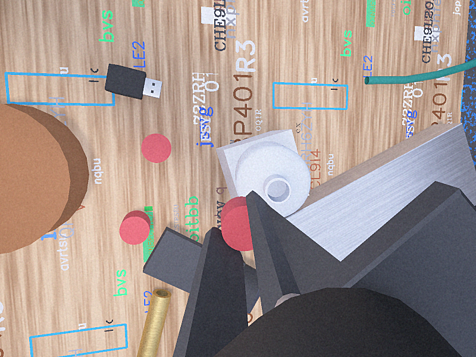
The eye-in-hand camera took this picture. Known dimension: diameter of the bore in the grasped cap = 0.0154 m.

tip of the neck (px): (278, 191)
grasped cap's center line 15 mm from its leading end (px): (243, 225)
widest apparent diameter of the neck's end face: 27 px
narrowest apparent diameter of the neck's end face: 26 px
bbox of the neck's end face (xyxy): [264, 178, 291, 204]
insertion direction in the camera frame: [-0.02, -0.19, 0.98]
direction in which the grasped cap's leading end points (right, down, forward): [-0.07, -0.14, 0.99]
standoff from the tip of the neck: 11.0 mm
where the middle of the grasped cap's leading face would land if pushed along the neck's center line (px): (240, 210)

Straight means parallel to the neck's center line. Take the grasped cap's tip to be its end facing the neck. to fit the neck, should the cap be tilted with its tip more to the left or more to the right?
right

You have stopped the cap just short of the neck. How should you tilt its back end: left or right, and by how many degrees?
Left, 4°

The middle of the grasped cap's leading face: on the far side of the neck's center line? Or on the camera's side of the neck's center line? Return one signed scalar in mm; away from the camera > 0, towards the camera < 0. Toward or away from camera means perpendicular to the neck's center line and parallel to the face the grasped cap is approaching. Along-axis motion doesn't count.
3.6

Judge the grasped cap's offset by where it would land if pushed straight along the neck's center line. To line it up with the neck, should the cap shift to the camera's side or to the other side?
the camera's side

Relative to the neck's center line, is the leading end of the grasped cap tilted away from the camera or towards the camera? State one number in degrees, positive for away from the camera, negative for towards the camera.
2
